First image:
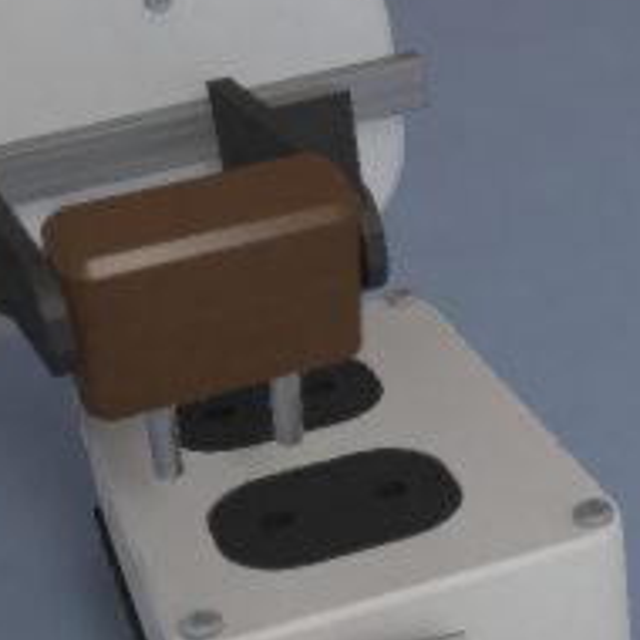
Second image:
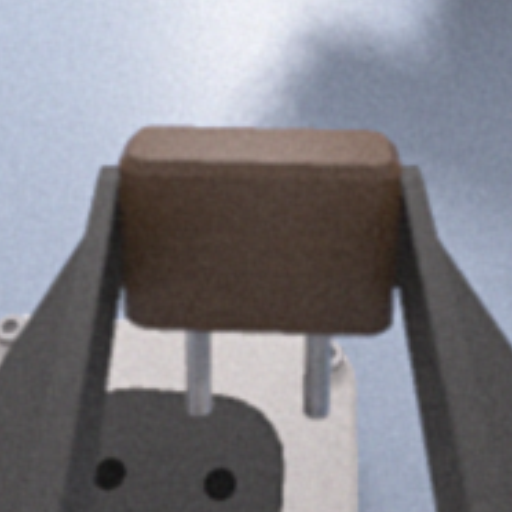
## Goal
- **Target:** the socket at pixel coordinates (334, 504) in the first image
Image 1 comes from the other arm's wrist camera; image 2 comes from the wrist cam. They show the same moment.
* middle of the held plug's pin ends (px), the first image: (230, 455)
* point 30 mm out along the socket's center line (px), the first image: (304, 336)
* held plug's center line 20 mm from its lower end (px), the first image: (218, 358)
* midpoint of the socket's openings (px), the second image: (164, 479)
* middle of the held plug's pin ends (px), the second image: (257, 410)
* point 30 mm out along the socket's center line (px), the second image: (153, 374)
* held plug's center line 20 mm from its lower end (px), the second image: (258, 303)
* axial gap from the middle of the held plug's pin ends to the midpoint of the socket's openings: 15.6 mm
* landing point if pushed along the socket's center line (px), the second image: (256, 462)
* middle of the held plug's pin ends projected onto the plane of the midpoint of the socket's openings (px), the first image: (248, 542)

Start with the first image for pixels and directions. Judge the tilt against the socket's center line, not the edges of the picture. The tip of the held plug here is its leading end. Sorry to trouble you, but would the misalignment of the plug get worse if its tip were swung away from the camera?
Yes

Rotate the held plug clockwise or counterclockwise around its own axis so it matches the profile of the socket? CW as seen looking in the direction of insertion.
clockwise

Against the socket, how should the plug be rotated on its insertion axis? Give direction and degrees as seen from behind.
Clockwise 3°

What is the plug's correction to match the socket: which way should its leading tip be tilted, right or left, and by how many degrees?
Right, 4 degrees

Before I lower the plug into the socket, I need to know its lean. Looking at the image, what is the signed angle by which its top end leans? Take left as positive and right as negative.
-4°

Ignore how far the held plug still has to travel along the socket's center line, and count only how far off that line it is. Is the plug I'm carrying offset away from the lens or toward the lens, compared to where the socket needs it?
It's offset toward the lens.
